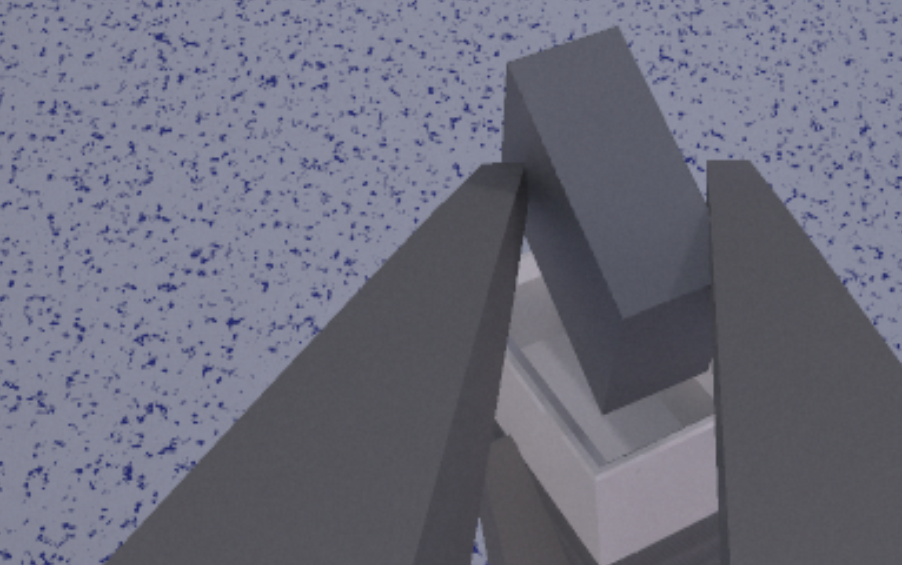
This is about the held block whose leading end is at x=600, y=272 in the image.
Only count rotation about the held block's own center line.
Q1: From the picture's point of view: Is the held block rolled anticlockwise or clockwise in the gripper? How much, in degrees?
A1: anticlockwise, 24°

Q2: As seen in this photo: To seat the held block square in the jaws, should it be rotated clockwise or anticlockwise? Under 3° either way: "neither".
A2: clockwise

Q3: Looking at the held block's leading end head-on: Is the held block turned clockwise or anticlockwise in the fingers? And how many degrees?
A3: clockwise, 24°

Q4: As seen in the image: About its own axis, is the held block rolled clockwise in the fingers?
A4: no
